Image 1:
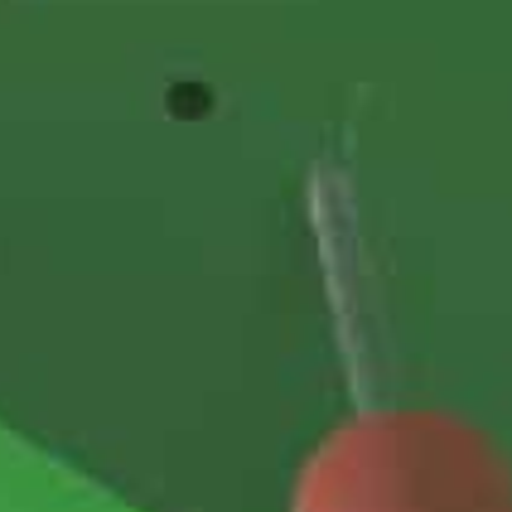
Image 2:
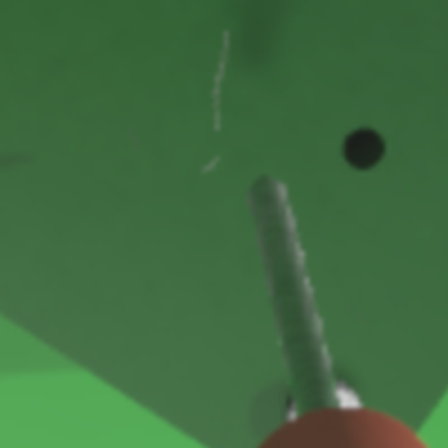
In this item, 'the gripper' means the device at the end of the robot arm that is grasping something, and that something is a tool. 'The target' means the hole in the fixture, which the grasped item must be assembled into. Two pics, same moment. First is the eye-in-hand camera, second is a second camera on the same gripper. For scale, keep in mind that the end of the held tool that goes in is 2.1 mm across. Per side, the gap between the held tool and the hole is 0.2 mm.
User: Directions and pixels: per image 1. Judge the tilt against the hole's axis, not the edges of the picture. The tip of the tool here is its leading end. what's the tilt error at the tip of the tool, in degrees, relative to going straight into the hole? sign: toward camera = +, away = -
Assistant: -7°

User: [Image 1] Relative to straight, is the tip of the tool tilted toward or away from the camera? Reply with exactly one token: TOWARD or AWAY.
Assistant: AWAY

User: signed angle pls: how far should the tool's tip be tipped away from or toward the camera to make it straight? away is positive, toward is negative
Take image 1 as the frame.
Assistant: -7°

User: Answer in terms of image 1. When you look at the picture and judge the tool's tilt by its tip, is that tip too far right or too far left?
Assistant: The tip is too far left.

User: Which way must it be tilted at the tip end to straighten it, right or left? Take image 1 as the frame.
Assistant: right

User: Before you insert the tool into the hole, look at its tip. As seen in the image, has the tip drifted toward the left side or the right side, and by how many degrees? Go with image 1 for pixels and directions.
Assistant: The left side, 4 degrees

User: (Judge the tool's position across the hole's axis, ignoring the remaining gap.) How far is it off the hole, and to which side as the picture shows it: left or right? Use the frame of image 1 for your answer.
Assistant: 6.9 mm to the right

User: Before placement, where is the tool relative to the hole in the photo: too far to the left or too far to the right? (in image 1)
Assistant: It's too far to the right.
